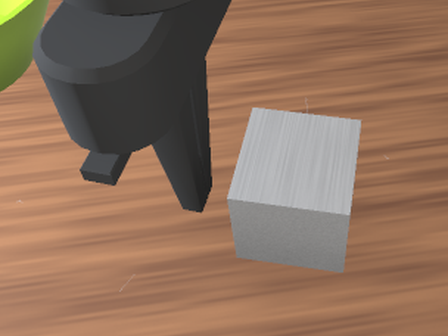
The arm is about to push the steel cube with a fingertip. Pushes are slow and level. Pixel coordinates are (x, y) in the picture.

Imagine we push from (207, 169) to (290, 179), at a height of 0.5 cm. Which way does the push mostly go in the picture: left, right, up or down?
right

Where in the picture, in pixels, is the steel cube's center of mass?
(298, 190)

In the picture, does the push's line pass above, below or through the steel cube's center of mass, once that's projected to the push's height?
Above it

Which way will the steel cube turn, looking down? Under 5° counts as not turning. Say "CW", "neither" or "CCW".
CW
